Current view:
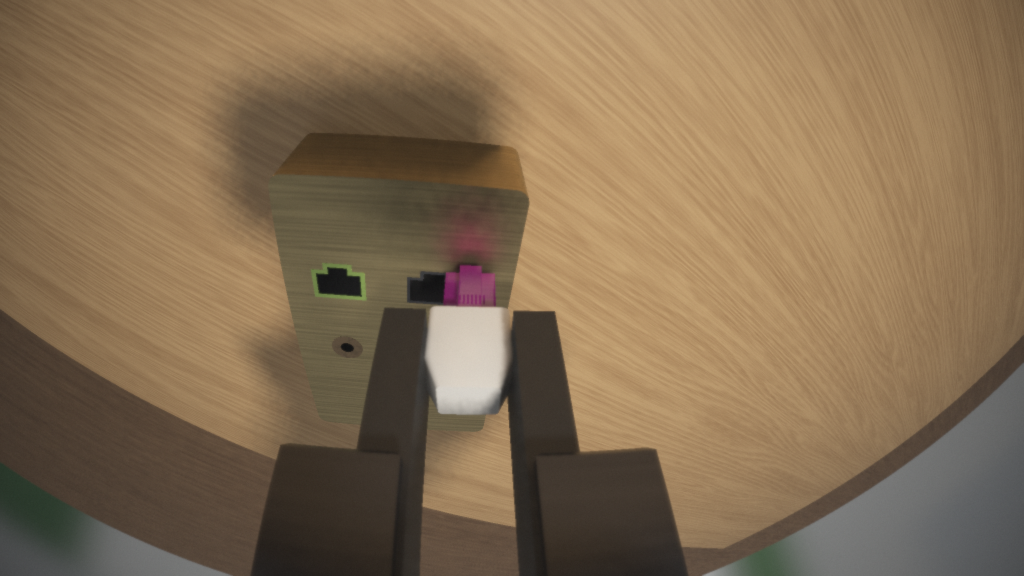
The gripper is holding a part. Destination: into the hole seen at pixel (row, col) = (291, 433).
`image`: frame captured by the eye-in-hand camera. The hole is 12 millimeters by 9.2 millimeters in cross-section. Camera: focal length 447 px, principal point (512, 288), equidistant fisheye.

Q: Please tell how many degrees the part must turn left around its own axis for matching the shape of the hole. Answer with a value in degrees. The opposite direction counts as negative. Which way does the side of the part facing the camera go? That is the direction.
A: -5

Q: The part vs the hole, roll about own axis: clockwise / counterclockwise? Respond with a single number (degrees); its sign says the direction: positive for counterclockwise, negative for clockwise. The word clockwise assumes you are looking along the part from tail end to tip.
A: 5

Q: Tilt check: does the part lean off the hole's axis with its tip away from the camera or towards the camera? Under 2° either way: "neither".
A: neither

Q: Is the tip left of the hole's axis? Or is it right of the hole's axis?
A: Right

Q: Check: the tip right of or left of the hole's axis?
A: Right

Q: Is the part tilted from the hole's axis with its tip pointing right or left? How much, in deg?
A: 1° right

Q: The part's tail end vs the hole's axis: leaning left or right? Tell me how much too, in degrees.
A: 1° left

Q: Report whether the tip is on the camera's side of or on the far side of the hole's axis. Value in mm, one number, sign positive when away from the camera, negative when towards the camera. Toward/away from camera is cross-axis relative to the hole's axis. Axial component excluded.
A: -6

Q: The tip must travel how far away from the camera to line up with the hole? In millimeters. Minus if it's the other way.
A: 6

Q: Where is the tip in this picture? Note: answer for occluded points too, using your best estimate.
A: (470, 283)

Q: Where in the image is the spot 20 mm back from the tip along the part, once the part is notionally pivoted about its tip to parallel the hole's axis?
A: (471, 343)

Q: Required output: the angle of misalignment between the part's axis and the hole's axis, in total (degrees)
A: 1
